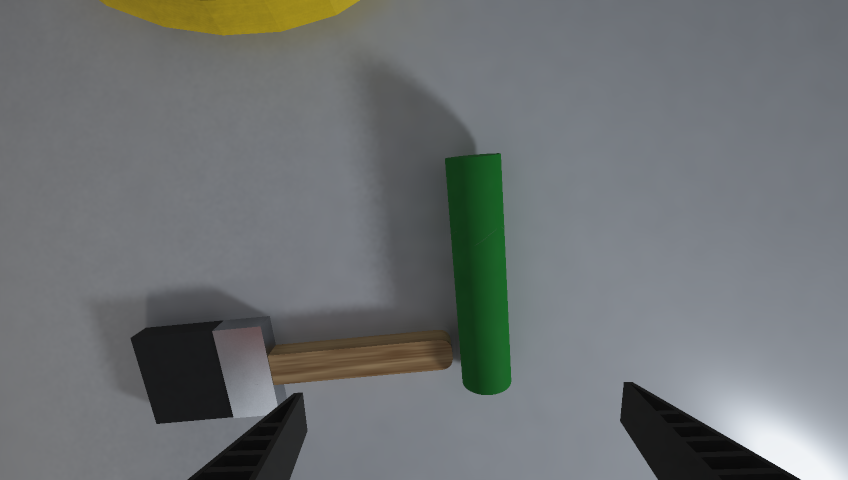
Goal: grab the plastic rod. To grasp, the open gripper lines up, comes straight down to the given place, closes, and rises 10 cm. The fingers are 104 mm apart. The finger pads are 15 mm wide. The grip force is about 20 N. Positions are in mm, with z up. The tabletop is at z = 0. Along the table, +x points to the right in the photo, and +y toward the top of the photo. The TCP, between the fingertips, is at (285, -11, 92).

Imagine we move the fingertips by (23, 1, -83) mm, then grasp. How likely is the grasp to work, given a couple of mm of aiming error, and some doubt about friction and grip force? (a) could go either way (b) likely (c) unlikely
b

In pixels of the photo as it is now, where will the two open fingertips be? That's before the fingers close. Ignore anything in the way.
(393, 306) and (589, 300)

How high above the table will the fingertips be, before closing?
9 mm

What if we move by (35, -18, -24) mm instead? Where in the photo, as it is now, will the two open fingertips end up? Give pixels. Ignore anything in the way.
(413, 411) and (675, 403)

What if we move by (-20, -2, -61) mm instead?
(301, 332) and (517, 325)

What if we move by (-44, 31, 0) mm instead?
(156, 324) and (491, 312)

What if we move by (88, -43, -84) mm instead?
(511, 379) and (697, 373)
